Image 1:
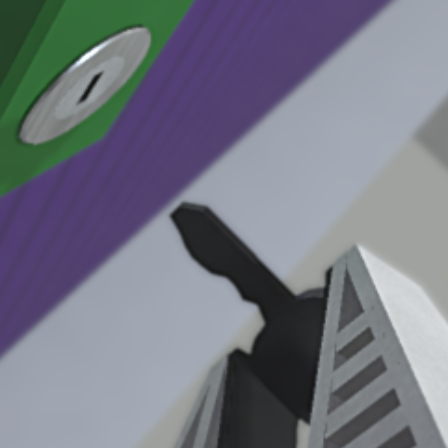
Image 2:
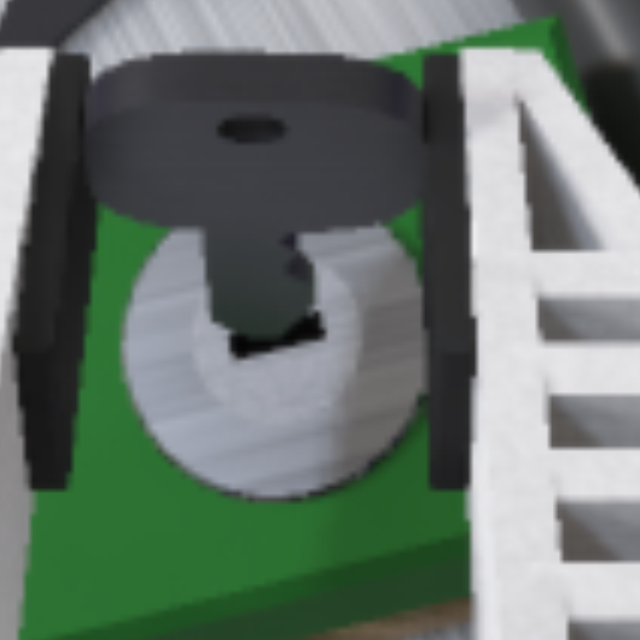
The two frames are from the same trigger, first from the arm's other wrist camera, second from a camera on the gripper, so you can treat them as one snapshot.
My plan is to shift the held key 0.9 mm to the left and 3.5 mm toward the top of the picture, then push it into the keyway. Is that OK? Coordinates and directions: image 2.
No. Tilt the held key's back end 3° to the left and 7° toward the bottom of the picture, pivoting on its leading end. Roll it 13° anticlockwise, as seen from its back end. Then make that move, and slide it straight in.
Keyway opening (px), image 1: (89, 88)
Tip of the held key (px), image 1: (175, 207)
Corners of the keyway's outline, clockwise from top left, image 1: (93, 75), (104, 70), (85, 100), (75, 105)
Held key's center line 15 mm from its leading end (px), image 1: (248, 282)
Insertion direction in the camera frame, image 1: [-0.69, -0.71, 0.09]
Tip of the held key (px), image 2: (265, 323)
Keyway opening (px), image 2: (277, 336)
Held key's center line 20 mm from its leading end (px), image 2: (259, 216)
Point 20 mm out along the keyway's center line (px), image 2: (255, 279)
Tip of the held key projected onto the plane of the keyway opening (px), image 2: (288, 382)
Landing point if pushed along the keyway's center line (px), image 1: (71, 97)
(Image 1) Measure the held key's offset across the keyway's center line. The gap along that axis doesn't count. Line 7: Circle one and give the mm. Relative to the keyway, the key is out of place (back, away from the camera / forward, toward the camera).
Forward, toward the camera, 2.4 mm
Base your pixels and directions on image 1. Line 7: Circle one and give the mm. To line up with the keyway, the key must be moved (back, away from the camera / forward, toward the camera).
Back, away from the camera, 2.4 mm
